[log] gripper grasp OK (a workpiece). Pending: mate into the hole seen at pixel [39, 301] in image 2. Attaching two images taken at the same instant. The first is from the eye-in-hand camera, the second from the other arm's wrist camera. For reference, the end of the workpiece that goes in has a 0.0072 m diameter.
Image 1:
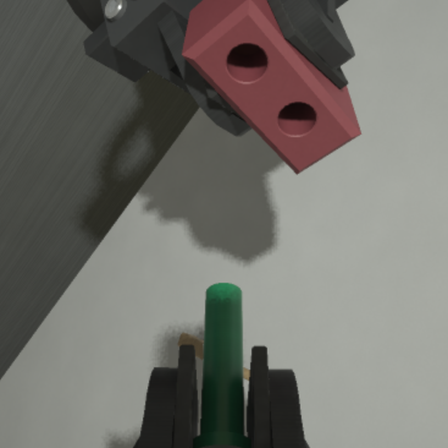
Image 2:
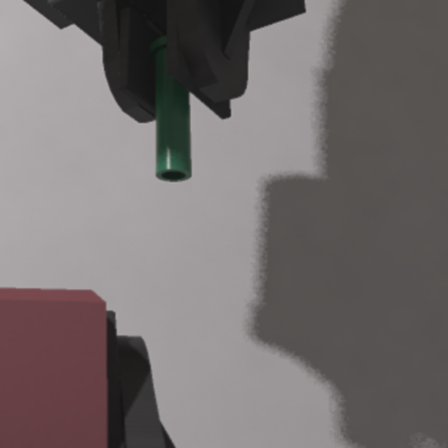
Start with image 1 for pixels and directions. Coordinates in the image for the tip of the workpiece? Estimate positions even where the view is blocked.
(223, 293)
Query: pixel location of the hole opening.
(296, 119)
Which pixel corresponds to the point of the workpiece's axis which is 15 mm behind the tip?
(223, 364)
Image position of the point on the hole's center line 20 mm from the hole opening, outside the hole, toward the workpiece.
(305, 179)
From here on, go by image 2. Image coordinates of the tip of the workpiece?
(173, 175)
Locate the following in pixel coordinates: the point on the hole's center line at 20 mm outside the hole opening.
(42, 190)
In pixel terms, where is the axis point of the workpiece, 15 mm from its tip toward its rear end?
(172, 109)
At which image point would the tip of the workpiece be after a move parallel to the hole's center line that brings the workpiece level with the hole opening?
(179, 308)
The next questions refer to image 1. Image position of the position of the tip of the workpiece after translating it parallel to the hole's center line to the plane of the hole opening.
(226, 207)
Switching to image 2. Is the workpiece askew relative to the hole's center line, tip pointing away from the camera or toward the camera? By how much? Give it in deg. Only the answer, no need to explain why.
5.2° toward
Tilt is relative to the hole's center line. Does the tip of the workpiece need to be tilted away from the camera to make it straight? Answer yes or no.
yes
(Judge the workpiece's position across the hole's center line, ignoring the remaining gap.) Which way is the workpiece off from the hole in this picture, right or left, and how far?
Right, 25.1 mm
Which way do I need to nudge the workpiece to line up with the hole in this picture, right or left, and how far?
Left, 25.1 mm
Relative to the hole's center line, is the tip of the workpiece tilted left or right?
left
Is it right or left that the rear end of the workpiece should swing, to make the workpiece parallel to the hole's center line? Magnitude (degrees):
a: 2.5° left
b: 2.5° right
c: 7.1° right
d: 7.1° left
a
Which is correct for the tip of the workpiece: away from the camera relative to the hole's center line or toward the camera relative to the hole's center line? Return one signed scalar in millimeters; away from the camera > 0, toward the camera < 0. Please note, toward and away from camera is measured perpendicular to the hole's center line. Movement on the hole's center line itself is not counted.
11.5
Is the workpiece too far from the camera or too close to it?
Too far from the camera, by 11.5 mm.
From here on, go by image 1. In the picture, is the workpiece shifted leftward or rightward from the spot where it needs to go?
It's shifted leftward.
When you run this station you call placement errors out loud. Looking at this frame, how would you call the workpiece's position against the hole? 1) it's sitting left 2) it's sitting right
1
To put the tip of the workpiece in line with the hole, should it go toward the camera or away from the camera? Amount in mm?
22.5 mm toward
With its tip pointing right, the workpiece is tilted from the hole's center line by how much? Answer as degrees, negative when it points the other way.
-0.4
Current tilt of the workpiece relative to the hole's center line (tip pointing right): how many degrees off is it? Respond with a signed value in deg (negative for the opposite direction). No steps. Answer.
-0.4
